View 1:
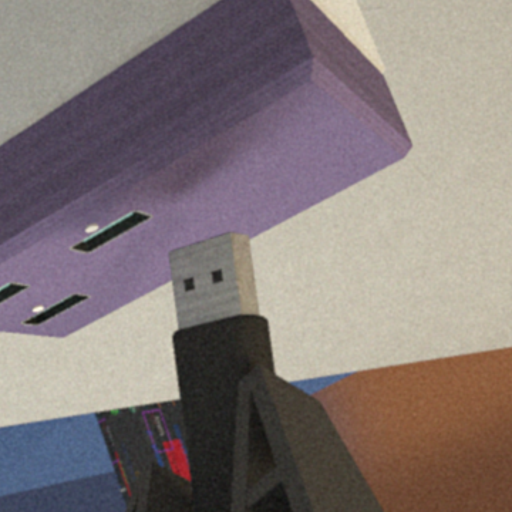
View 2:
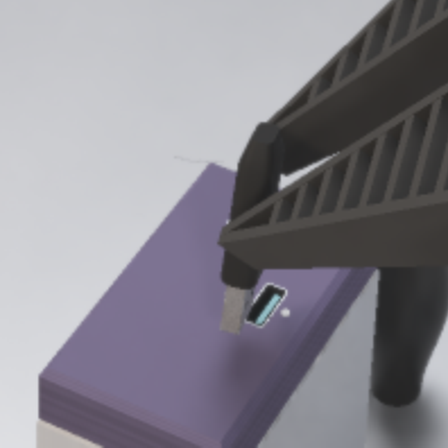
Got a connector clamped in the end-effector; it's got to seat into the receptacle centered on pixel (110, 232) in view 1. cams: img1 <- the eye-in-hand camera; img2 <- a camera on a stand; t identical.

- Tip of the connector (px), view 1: (207, 242)
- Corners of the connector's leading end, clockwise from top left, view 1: (167, 251), (230, 230), (249, 234), (186, 253)
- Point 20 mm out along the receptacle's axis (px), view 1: (153, 352)
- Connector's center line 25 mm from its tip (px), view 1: (230, 413)
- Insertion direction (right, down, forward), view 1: [-0.33, -0.93, 0.17]
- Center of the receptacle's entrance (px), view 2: (264, 305)
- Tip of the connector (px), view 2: (236, 318)
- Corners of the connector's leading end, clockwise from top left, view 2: (233, 301), (252, 306), (238, 335), (219, 330)
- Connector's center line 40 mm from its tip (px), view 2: (261, 161)
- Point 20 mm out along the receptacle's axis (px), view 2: (268, 241)
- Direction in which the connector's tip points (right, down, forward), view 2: [-0.16, 0.94, 0.29]
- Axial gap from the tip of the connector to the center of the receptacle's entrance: 8.9 mm
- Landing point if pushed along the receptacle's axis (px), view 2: (234, 346)
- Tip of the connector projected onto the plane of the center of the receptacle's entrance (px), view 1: (187, 188)

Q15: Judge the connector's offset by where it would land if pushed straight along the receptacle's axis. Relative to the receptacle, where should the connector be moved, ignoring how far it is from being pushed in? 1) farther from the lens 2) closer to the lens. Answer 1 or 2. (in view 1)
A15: 1

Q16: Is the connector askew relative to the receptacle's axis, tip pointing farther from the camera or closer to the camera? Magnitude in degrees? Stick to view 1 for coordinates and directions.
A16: Closer, 6.3 deg

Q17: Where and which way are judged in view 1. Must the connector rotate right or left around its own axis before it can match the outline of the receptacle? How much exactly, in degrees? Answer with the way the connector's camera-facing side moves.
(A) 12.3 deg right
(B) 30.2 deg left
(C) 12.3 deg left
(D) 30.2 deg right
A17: A

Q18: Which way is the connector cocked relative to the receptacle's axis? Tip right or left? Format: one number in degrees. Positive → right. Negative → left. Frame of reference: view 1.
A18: 12.2

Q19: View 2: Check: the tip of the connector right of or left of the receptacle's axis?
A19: Left

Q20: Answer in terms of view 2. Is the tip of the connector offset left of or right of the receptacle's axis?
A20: Left
